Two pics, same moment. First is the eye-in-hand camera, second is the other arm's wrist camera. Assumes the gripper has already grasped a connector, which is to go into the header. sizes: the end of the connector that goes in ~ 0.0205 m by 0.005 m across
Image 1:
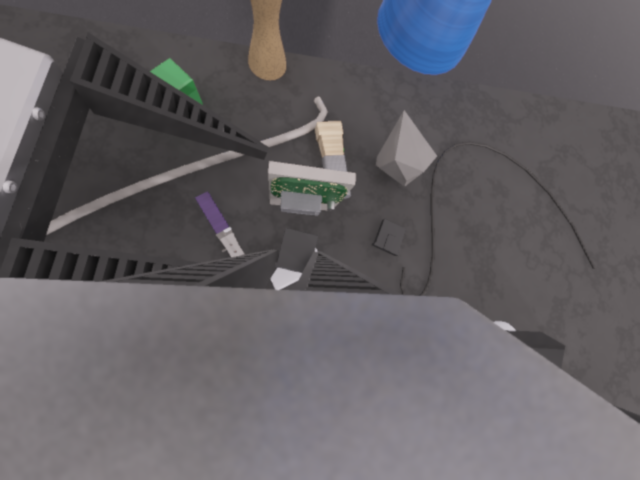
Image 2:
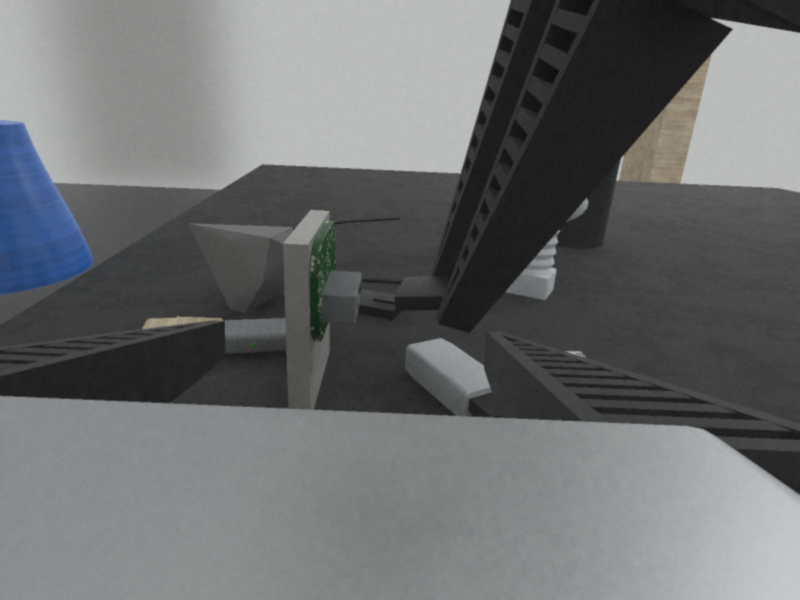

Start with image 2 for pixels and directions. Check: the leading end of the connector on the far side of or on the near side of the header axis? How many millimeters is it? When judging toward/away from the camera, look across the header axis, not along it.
far side, 1.2 mm
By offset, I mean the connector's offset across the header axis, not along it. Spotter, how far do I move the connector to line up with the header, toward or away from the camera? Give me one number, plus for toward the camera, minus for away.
+1.2 mm
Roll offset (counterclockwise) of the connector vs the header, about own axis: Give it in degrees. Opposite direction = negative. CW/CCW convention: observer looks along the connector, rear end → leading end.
-1
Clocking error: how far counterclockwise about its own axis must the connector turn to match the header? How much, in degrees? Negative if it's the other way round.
1
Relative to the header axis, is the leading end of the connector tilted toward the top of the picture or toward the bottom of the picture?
down
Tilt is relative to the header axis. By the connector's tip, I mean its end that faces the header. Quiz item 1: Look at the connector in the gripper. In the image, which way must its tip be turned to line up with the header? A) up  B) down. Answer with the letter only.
A
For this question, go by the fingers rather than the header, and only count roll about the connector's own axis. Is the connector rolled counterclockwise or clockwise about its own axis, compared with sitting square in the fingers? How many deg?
clockwise, 14 degrees
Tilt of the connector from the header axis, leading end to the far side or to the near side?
far side
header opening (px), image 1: (300, 211)
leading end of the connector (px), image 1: (301, 232)
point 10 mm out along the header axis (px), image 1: (298, 227)
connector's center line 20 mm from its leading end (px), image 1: (294, 264)
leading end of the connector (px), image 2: (399, 293)
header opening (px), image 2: (358, 296)
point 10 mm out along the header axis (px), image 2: (389, 298)
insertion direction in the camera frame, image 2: [-1.00, -0.05, -0.03]
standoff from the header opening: 13.5 mm
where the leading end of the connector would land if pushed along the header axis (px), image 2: (359, 291)
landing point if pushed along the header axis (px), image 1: (303, 211)
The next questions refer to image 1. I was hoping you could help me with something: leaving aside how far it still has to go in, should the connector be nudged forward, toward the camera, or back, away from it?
back
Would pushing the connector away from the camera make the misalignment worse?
No
